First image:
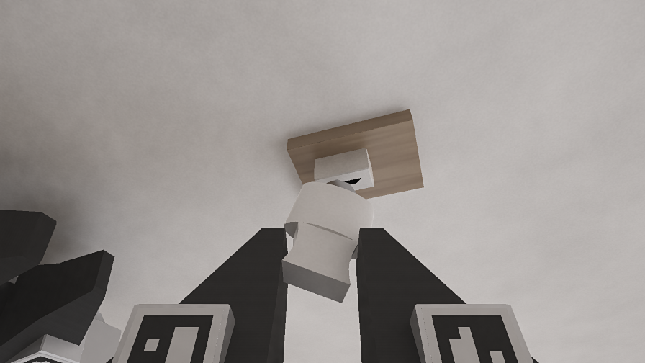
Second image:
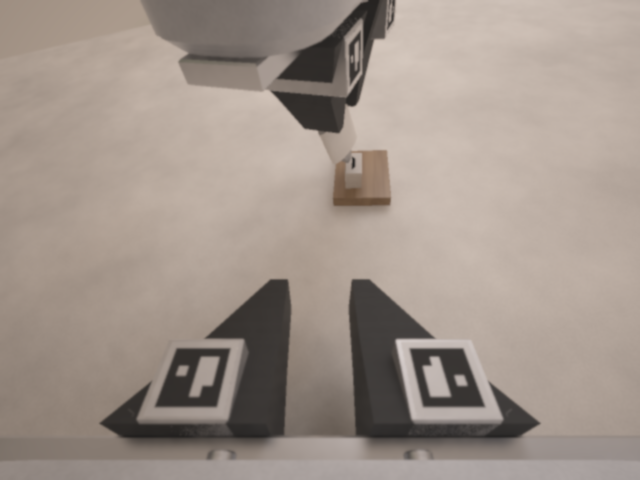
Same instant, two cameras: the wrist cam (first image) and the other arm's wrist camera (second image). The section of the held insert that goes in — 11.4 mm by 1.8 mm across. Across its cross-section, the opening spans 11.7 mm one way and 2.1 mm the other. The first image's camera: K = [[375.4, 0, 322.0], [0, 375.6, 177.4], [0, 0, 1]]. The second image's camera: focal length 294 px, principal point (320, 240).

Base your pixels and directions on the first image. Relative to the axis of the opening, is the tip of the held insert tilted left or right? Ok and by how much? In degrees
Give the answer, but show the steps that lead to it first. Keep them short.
Tip at (343, 182)
30 mm back along its center line: (325, 241)
If it were straight, that would be at (347, 258)
The difference has a component of 21.2 px left
At about 3.71 px/mm, that's 21.2 / 3.71 = 5.7 mm
Its tail end leans asin(5.7 / 30) = 11° that way, so its tip points right
Answer: right, 11 degrees
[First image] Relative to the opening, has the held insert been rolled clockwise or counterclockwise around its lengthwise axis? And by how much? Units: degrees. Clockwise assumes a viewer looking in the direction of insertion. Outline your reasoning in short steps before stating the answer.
Across its tip, its midline runs from (336, 180) to (349, 184)
Matched to the opening, that would run from (336, 183) to (349, 181)
So it's rolled about 31° clockwise
Answer: clockwise, 31 degrees
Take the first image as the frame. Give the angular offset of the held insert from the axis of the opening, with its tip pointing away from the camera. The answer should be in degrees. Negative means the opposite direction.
13
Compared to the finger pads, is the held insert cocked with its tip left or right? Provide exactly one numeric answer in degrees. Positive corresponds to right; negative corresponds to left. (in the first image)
12
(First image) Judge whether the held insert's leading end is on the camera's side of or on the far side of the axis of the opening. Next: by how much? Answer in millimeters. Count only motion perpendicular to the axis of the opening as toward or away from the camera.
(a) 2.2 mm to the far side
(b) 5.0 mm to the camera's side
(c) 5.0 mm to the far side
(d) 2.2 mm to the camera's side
d
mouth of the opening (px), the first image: (344, 183)
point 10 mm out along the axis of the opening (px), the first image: (345, 205)
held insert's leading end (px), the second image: (349, 160)
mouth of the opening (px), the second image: (353, 162)
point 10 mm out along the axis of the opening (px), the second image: (353, 147)
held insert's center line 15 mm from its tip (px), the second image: (341, 140)
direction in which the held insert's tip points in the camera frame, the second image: [0.36, 0.48, 0.80]
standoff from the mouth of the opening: 1.7 mm
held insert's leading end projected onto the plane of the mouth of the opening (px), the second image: (349, 162)
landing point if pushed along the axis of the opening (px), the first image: (343, 179)
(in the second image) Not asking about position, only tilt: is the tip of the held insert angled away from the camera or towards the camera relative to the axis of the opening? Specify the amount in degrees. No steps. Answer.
away, 8 degrees
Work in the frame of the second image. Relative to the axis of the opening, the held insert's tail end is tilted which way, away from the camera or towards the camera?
towards
